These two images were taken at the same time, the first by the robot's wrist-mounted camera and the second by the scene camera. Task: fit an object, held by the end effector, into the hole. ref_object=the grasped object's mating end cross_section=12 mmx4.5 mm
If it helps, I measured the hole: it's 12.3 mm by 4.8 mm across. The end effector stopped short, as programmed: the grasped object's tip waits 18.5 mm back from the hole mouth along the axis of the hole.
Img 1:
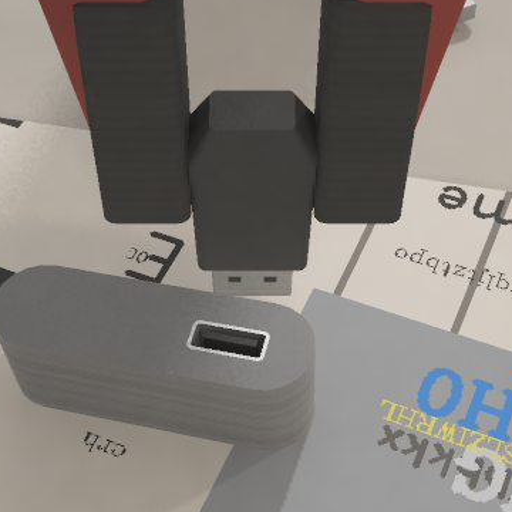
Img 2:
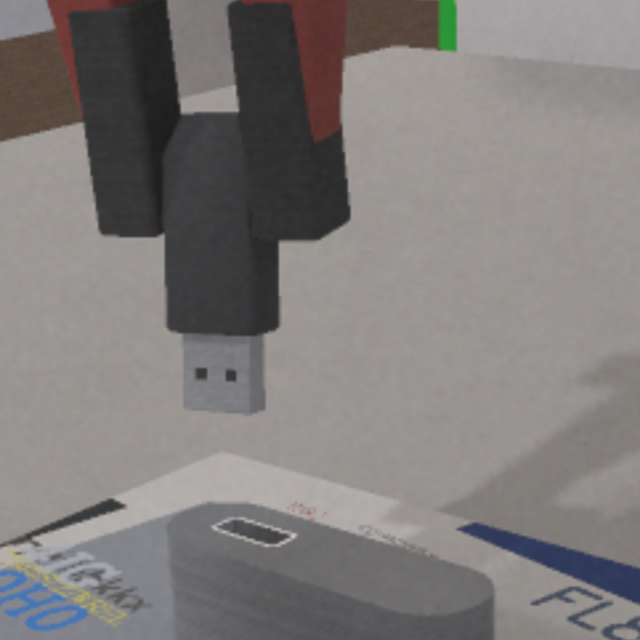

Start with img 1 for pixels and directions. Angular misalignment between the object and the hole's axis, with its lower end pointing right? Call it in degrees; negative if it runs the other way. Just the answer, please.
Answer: -1.9

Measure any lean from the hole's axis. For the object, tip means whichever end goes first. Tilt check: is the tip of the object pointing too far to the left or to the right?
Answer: left

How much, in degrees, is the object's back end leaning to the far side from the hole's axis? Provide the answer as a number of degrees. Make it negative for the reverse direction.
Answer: -10.1

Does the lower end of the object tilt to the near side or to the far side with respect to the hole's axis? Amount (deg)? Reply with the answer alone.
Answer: Far side, 10.1 deg

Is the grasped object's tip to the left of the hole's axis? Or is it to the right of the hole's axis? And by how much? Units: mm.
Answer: Right, 4.9 mm

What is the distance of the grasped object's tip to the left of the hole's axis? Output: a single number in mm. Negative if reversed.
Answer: -4.9

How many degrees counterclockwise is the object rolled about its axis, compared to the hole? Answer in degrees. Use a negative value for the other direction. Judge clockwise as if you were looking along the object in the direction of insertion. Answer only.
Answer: 13.8

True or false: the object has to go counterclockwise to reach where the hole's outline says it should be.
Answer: False.

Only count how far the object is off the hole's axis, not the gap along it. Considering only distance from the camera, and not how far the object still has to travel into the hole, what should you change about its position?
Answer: Move it farther from the camera

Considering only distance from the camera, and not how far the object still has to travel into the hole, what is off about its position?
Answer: It is too close to the camera
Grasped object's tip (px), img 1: (252, 283)
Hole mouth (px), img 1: (228, 340)
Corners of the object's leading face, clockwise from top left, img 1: (214, 270), (290, 270), (291, 296), (213, 296)
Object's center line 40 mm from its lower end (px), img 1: (252, 131)
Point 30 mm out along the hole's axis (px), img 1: (214, 226)
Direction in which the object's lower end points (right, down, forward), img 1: [0.00, 0.46, 0.89]
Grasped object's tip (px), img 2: (224, 410)
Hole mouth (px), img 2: (253, 532)
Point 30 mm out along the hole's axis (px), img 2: (242, 344)
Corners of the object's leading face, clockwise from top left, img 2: (183, 409), (198, 405), (266, 410), (251, 415)
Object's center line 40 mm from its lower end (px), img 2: (219, 141)
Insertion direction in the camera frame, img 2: [0.06, 0.92, 0.38]
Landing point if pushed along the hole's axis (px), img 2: (231, 522)
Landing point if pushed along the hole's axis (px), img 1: (257, 349)

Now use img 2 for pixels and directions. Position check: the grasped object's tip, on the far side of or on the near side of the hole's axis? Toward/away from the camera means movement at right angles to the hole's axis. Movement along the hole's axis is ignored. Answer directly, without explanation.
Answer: Far side

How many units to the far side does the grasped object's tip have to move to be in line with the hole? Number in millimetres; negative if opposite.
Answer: -4.3

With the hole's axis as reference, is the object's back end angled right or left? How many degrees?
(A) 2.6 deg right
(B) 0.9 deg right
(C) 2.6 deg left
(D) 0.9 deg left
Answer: A

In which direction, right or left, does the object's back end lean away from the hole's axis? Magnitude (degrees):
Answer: Right, 2.6 deg
